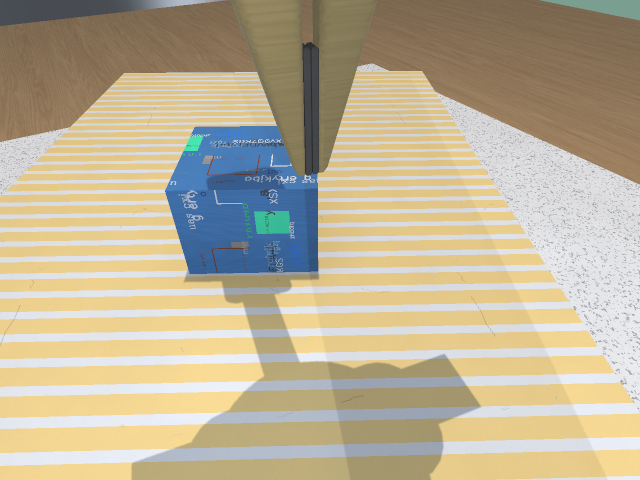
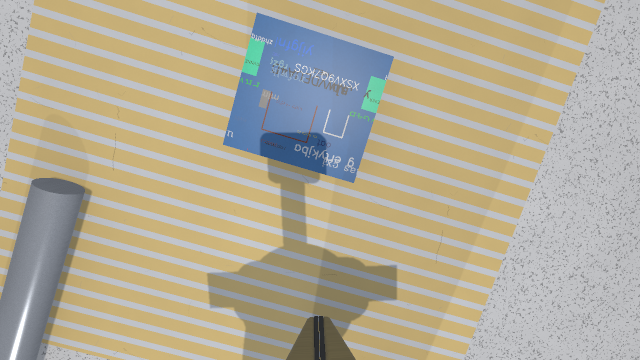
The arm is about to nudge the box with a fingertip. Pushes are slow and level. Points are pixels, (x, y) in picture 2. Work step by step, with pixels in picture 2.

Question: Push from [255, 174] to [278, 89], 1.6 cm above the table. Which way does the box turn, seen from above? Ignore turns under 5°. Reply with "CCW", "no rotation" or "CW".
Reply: Center of mass: [307, 104]
Looking along the push, its line passes 1.9 cm left of the center of mass.
Pushing on the left turns it clockwise.
Answer: CW
